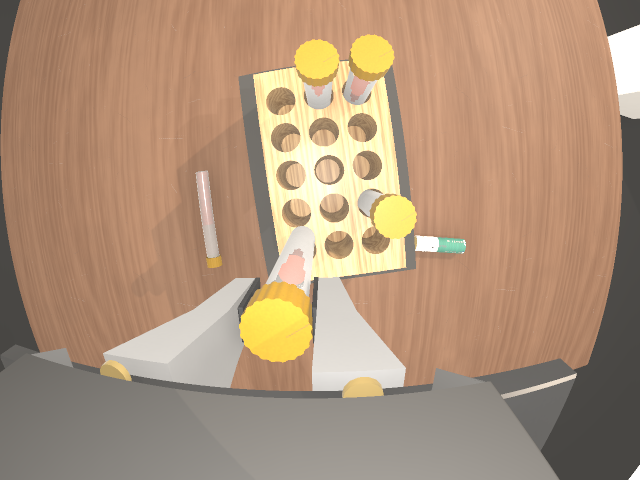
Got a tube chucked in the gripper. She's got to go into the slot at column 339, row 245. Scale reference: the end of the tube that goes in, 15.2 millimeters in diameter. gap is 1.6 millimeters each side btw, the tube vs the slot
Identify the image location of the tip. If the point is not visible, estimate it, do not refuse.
(302, 237)
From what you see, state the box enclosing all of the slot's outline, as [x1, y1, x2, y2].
[324, 230, 353, 259]
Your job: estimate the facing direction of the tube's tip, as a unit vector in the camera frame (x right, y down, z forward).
[0.01, -0.21, 0.98]
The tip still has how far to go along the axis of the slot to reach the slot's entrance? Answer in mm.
Can't tell exactly from nearly end-on: roughly 0 to 16 mm. A side view would help.
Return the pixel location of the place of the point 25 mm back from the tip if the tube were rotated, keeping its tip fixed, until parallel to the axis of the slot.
(299, 247)
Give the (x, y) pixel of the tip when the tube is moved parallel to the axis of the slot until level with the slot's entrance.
(303, 235)
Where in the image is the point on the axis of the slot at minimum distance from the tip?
(339, 247)
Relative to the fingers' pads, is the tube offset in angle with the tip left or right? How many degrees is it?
0°
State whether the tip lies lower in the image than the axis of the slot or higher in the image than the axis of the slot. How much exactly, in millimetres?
6.1 mm higher
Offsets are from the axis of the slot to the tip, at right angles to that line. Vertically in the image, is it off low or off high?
High
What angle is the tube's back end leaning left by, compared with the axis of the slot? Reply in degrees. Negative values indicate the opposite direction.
0
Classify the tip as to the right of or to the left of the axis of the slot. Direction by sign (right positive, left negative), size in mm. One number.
-22.6
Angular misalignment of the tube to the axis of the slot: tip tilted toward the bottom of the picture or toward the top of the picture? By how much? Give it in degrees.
0°
